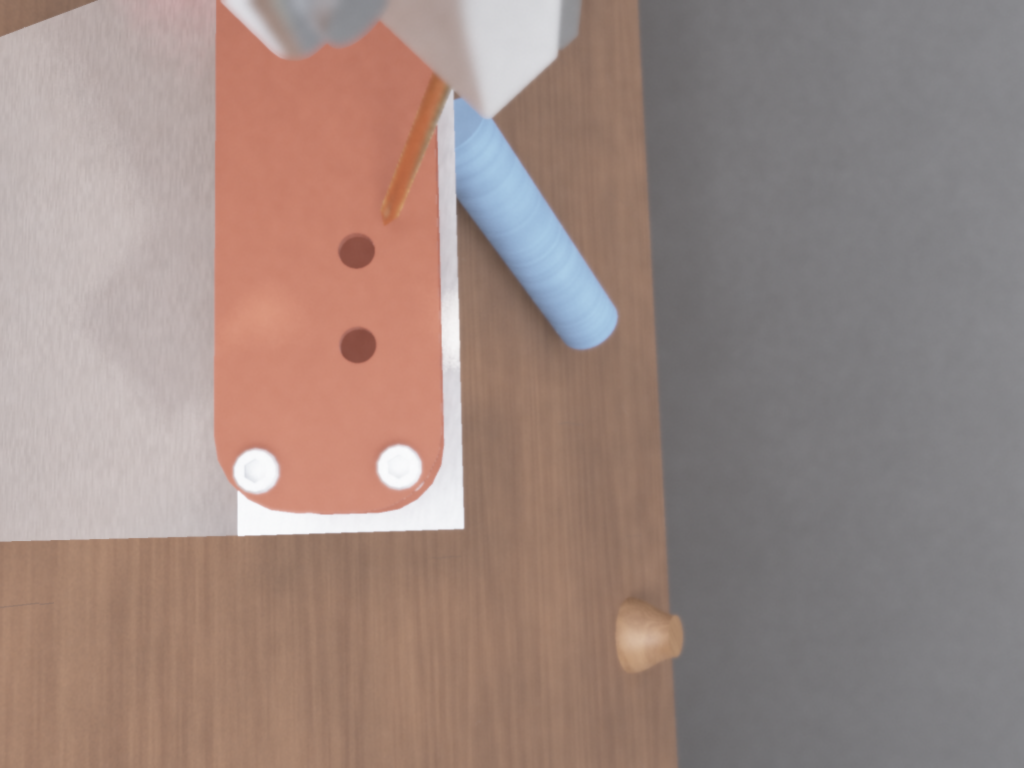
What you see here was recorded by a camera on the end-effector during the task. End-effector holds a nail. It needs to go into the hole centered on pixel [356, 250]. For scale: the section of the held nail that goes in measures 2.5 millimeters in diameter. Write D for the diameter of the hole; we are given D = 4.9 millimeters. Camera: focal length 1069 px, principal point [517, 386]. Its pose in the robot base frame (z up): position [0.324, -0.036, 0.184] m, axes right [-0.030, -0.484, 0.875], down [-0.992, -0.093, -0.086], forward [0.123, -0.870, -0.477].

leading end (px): [384, 224]
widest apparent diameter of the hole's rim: 37 px
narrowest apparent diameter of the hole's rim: 36 px
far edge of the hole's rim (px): [351, 233]
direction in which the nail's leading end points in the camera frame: [-0.30, 0.33, 0.89]
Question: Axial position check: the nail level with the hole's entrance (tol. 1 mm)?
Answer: yes
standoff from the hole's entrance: 0.2 mm
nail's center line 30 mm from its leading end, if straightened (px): [365, 145]
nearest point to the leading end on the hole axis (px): [356, 250]
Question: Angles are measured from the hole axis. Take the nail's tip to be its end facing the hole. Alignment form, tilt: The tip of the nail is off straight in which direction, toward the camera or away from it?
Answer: The tip is off straight by 8° toward the camera.
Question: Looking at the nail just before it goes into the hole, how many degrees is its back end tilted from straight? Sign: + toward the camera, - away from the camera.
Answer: -8°
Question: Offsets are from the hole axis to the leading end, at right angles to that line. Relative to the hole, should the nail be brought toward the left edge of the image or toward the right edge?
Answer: It should be brought toward the left edge.
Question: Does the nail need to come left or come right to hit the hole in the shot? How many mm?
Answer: Left, 4.5 mm
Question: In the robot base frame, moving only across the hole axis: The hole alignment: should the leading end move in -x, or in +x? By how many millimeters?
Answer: -x, 3.4 mm
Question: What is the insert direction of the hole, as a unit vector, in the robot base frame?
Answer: [0.00, -0.85, -0.53]
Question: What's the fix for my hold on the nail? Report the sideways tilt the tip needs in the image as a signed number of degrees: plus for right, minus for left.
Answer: 18°
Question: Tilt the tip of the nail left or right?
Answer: Right
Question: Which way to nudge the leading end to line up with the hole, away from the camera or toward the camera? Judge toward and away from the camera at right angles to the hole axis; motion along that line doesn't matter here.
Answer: toward
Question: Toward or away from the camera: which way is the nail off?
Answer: Away from the camera
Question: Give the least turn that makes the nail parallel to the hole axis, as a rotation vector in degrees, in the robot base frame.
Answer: [-15, -7, 11]
